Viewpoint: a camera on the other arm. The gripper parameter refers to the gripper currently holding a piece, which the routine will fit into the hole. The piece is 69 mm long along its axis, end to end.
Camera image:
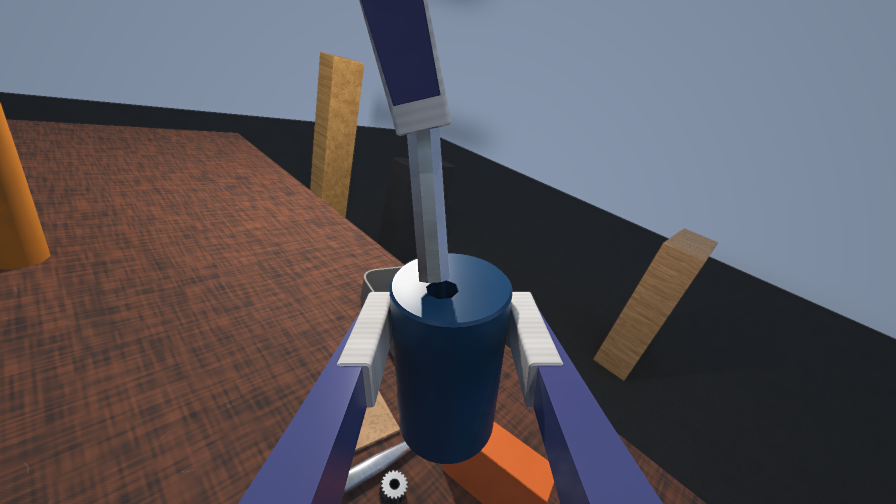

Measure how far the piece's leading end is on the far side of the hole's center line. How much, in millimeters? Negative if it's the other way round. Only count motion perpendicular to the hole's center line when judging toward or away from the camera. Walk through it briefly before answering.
Tip at (434, 279), hole at (442, 289)
Gap along the axis ≈ 4.4 mm
Pushed straight in, it lands at (434, 290)
Its miss has a component of 1.2 px towards the camera
Scale that way ≈ 1.81 px/mm
Offset = 1.2 / 1.81 = 0.7 mm
So: -0.7
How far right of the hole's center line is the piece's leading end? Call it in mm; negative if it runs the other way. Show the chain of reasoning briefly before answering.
Tip at (434, 279), hole at (442, 289)
Gap along the axis ≈ 4.4 mm
Pushed straight in, it lands at (434, 290)
Its miss has a component of 8.0 px left
Scale that way ≈ 3.04 px/mm
Offset = 8.0 / 3.04 = 2.6 mm
So: -2.6
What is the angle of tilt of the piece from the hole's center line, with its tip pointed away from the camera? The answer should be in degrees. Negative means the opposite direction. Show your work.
If it were straight, the piece would be seen about 55° from end-on
It's seen about 77° from end-on
Its back end leans 77 - 55 = 22° away from the camera, so its tip points towards the camera
So: -22
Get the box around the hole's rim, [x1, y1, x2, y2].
[426, 280, 457, 298]
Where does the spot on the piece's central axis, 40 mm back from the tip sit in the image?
(424, 150)
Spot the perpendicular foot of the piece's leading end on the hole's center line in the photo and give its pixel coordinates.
(442, 277)
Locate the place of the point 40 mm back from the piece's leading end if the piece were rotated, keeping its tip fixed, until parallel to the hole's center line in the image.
(435, 153)
